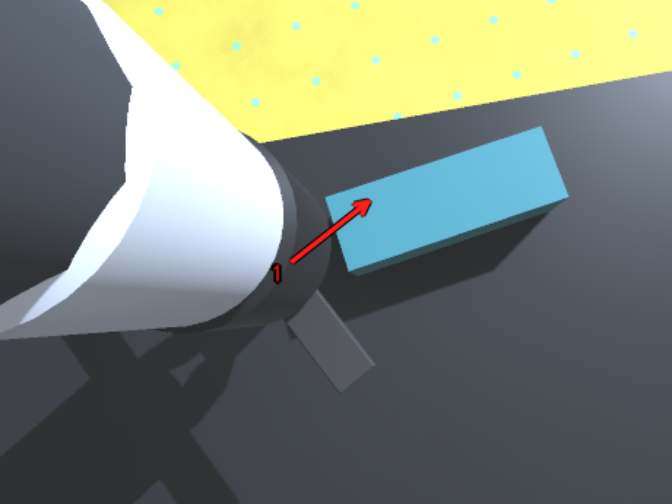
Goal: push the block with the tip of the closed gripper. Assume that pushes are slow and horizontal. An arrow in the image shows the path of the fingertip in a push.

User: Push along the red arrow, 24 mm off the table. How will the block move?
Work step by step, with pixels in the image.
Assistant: The push goes from (292, 261) to (367, 202).
In the image, it goes mostly right.
The center of mass is at (445, 204).
The push's line passes above the center of mass.
Pushing right, above the center of mass, turns it clockwise.
Answer: It slides, and turns clockwise by about 10° (seen from above).
